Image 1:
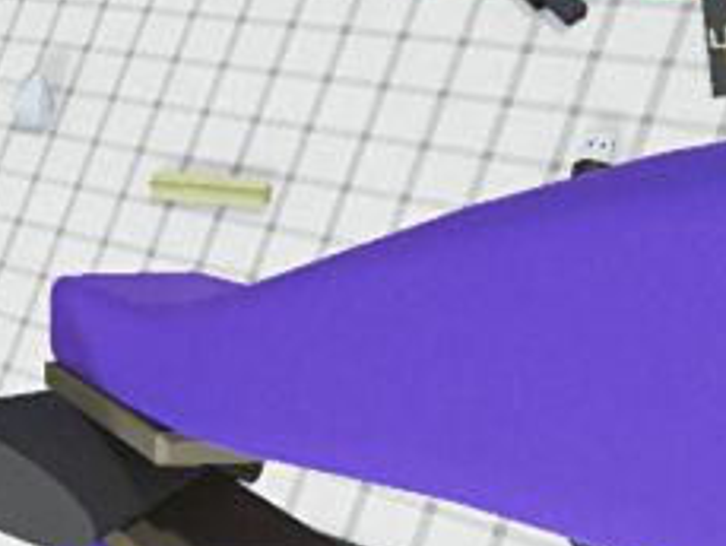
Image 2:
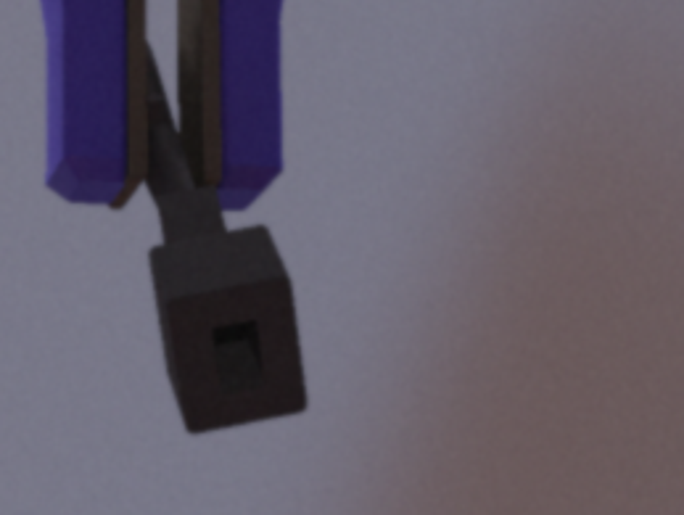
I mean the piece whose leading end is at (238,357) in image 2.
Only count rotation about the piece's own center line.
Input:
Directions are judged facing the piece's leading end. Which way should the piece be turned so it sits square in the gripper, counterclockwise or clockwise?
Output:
Clockwise
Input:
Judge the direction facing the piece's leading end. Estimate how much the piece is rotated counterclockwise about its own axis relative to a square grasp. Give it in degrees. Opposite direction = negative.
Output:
15.8
